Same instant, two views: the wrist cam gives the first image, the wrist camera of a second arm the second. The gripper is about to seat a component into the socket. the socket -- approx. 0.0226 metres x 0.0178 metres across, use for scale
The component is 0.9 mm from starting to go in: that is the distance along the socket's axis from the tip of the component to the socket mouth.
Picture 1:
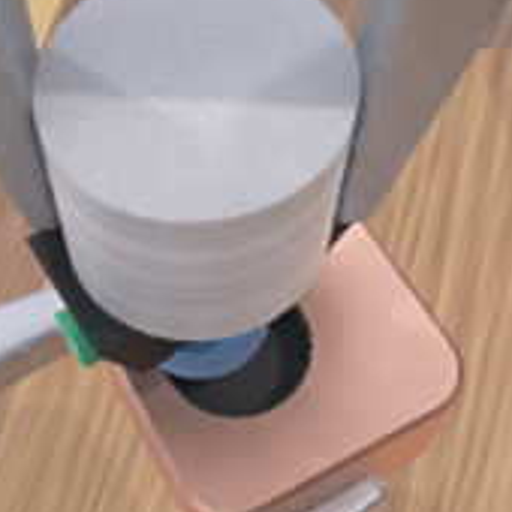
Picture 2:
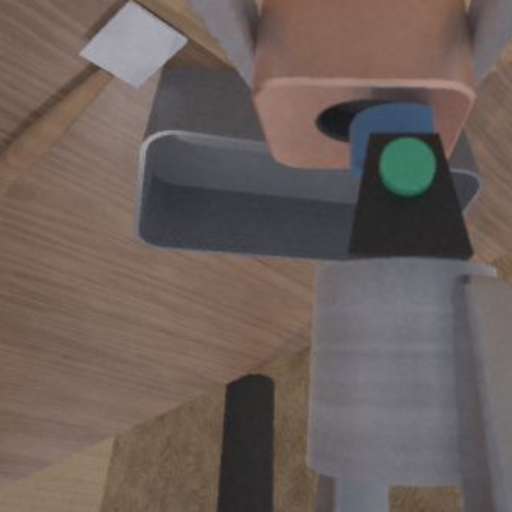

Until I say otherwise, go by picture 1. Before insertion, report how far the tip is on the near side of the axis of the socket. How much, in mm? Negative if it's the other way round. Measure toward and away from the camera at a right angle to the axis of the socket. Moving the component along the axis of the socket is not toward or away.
-4.8
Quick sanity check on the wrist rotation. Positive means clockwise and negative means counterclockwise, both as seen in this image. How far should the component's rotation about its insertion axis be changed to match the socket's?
3°
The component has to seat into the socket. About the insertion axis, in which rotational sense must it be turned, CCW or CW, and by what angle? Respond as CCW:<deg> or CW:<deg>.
CW:3
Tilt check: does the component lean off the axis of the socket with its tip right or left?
left
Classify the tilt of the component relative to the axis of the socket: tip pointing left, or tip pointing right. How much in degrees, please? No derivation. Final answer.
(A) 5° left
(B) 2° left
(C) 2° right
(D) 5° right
B
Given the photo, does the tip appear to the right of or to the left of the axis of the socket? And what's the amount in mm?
left, 5.5 mm
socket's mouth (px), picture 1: [235, 344]
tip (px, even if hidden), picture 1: [199, 316]
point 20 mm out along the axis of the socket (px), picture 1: [234, 292]
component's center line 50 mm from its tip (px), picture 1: [196, 144]
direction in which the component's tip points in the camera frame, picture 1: [0.05, 0.47, 0.88]
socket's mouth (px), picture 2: [369, 124]
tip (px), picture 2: [400, 123]
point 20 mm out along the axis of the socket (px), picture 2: [369, 211]
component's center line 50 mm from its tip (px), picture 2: [407, 380]
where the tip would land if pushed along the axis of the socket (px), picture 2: [400, 119]
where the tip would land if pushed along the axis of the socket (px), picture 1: [199, 318]
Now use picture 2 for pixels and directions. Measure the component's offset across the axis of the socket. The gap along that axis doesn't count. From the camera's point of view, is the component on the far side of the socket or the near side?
The near side
